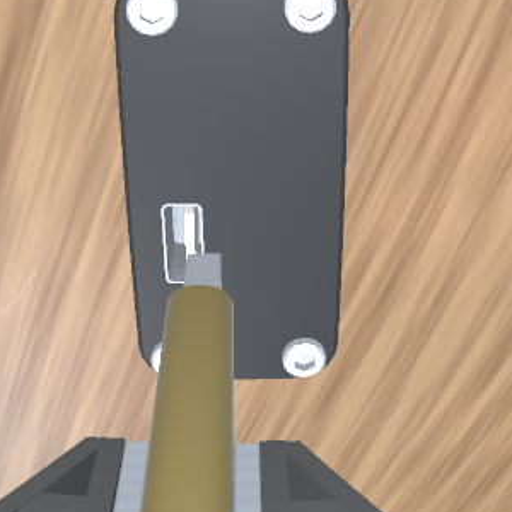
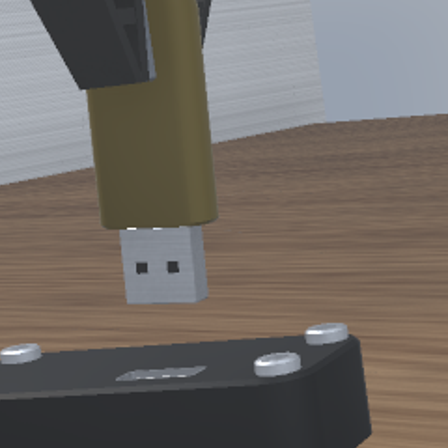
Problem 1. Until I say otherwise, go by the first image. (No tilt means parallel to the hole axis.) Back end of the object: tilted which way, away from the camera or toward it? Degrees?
Away from the camera, 3°
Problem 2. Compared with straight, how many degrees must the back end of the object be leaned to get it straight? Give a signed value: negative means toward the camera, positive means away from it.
-3°
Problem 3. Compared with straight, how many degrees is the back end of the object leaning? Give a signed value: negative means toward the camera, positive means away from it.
+3°
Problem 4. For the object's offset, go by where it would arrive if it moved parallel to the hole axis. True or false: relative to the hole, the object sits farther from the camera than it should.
True
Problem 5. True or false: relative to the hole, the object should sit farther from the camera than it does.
False
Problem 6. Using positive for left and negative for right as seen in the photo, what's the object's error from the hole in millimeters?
-3.6 mm
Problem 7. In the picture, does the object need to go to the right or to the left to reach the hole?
It needs to go to the left.
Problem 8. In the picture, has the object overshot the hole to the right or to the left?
It has overshot to the right.
